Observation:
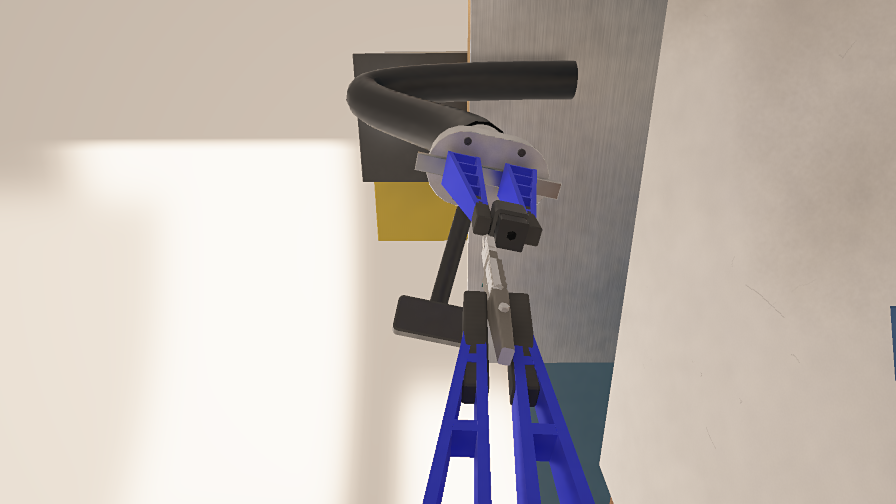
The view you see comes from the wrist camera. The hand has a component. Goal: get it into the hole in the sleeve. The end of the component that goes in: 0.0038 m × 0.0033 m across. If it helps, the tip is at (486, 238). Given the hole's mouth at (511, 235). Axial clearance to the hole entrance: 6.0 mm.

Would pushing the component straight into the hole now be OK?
No. Swing the component's rear end 3° toward the viewer, pivoting on its tip. Shift the component 0.0095 m to the right and 0.0041 m away from the viewer. Then guide it straight in.
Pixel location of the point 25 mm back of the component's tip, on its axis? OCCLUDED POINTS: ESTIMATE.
(491, 267)
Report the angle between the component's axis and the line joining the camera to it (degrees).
24
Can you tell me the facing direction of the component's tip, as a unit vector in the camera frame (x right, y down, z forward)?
[0.01, -0.42, 0.91]
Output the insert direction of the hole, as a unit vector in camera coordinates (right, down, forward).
[0.00, -0.36, 0.93]
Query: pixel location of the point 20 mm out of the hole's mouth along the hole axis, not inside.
(518, 254)
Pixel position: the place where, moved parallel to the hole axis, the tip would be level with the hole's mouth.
(485, 233)
